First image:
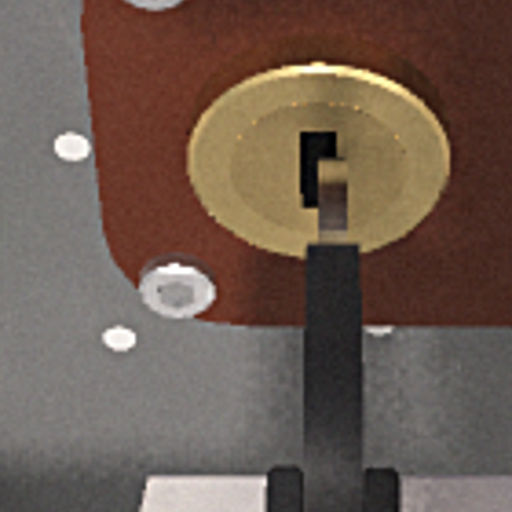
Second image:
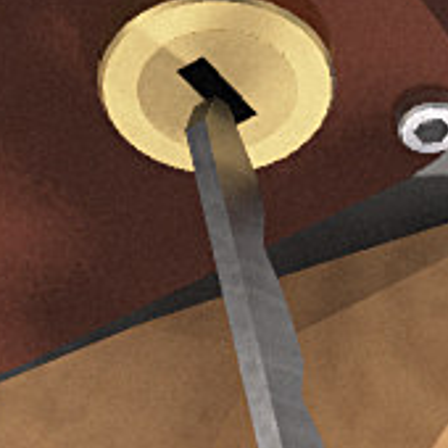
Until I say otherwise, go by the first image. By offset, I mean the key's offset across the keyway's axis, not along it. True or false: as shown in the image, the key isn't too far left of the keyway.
True
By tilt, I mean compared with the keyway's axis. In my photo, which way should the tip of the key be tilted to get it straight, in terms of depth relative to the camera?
Toward the camera
